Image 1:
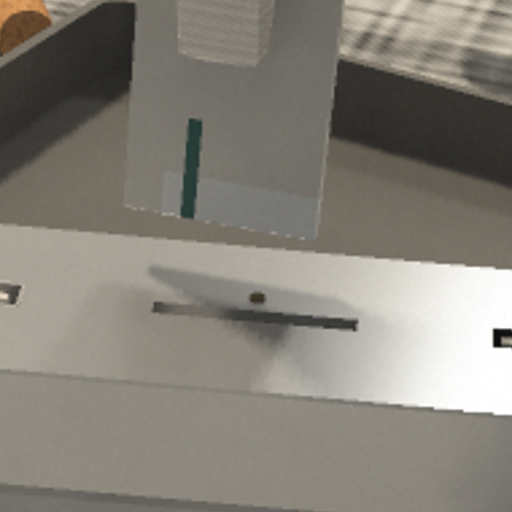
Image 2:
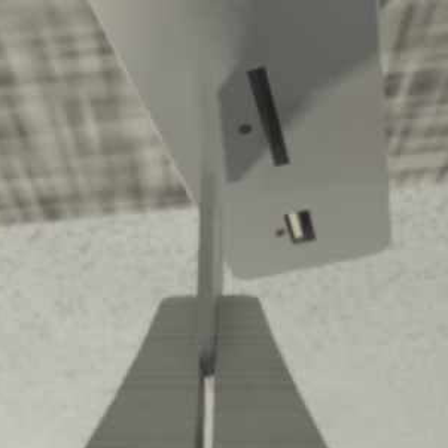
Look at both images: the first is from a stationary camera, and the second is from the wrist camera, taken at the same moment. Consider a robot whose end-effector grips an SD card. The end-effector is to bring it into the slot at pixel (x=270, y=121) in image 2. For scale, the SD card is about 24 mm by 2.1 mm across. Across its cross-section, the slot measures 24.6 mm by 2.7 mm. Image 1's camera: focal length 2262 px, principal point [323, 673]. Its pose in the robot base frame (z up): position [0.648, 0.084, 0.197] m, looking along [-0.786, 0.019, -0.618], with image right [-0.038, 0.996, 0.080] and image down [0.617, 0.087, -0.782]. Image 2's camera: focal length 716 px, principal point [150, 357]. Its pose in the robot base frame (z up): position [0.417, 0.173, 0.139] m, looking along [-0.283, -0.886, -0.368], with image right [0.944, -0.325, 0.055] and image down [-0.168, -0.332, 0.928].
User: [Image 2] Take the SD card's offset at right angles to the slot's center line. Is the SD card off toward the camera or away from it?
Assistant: away
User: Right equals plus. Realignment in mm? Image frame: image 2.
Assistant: 10.4 mm
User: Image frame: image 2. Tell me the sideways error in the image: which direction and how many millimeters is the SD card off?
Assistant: Left, 10.4 mm
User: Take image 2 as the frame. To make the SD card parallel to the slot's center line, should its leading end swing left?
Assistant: yes
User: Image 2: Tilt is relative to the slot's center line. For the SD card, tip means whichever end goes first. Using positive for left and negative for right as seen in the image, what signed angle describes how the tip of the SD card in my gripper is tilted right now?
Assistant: -6°
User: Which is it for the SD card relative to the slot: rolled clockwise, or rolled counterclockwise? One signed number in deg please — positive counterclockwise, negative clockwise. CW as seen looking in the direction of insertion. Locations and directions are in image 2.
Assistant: -10
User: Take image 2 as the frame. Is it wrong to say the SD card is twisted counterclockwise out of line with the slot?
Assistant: Yes
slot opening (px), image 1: [255, 316]
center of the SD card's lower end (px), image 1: [219, 221]
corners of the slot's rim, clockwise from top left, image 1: [154, 301], [357, 319], [357, 331], [152, 312]
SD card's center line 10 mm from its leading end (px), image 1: [227, 142]
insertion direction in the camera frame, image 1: [-0.08, 0.78, 0.62]
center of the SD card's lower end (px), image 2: [214, 189]
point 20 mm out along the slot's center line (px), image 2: [285, 229]
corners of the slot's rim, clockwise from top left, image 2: [246, 71], [264, 66], [290, 163], [275, 167]
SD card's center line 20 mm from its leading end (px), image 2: [211, 296]
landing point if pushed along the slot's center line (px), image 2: [211, 158]
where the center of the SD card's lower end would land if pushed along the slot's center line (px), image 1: [217, 267]
